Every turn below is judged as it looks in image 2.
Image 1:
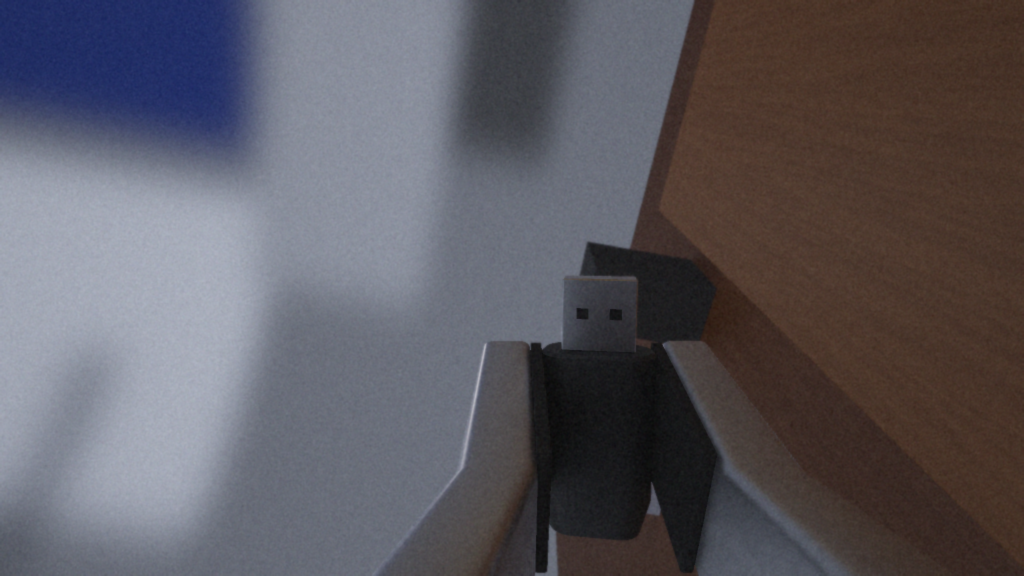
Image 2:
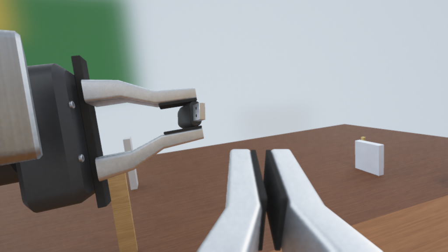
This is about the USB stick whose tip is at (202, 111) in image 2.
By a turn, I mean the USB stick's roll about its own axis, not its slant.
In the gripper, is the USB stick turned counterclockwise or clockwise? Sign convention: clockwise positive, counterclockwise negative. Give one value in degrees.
9
